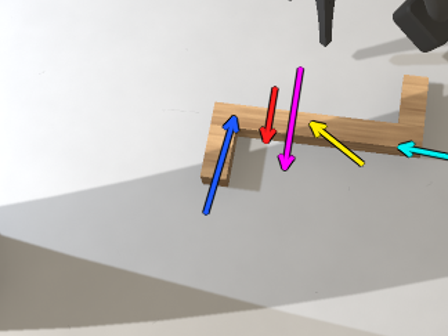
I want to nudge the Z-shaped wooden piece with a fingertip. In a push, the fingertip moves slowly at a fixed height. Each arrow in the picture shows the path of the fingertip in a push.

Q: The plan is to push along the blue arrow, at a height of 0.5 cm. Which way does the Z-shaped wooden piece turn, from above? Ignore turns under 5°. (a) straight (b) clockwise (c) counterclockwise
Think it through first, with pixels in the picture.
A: The push goes from [205, 212] to [233, 118].
In the picture, it goes mostly up.
The center of mass is at [317, 130].
The push's line passes left of the center of mass.
Pushing up, left of the center of mass, turns it clockwise.
Answer: b
